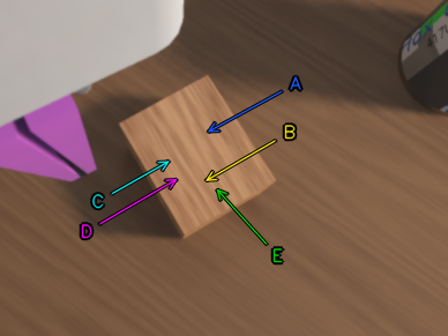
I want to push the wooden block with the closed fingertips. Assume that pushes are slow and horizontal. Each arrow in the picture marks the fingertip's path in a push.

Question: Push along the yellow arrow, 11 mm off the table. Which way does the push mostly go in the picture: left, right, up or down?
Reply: left

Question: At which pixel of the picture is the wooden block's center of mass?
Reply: [194, 161]

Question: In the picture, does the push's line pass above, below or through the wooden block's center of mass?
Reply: Below it

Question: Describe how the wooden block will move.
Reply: It slides, and turns clockwise by about 20° (seen from above).
